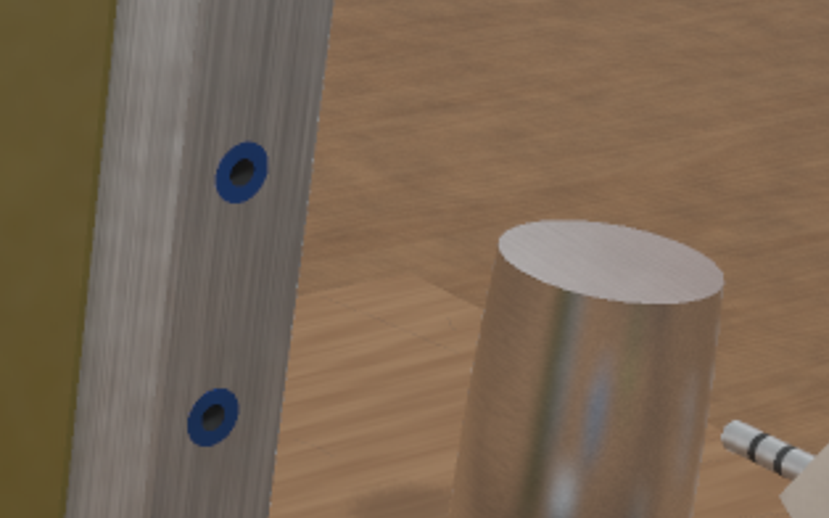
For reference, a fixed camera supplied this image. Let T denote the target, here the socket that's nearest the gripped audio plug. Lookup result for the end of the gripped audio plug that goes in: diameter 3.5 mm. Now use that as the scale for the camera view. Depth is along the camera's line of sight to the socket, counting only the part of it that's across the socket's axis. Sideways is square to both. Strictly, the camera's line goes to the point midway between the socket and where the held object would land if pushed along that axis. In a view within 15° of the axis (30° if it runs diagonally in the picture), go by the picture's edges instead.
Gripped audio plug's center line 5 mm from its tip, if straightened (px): (765, 452)
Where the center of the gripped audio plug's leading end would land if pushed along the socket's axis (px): (239, 171)
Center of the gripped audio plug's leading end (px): (729, 433)
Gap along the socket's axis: 86.4 mm

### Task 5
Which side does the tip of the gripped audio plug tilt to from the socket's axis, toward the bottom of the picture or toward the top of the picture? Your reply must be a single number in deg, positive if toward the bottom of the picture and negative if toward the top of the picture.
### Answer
+2
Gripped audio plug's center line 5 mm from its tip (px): (765, 450)
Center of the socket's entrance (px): (241, 172)

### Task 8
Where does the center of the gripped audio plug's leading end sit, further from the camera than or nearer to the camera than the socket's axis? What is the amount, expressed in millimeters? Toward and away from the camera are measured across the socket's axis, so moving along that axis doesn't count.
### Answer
0.5 mm nearer

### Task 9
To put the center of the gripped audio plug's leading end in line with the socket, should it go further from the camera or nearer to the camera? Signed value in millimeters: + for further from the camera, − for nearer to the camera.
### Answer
+0.5
